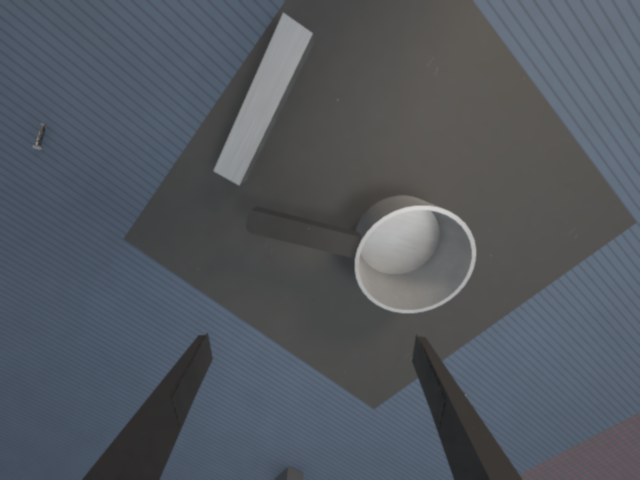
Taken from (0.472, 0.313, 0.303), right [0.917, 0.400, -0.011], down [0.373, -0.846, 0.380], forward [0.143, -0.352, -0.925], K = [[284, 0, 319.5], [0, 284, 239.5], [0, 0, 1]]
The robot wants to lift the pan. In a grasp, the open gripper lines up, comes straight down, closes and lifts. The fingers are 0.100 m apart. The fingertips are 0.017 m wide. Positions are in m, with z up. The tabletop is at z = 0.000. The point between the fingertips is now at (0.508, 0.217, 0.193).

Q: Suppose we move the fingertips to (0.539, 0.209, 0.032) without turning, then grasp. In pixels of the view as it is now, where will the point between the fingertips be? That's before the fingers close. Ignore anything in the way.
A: (342, 249)

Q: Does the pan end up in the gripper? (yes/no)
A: yes

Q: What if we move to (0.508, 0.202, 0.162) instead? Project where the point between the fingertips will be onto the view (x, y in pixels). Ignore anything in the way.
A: (303, 327)

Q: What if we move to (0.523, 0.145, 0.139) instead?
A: (295, 369)

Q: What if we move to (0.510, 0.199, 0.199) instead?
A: (300, 382)

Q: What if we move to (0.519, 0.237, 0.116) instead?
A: (340, 255)
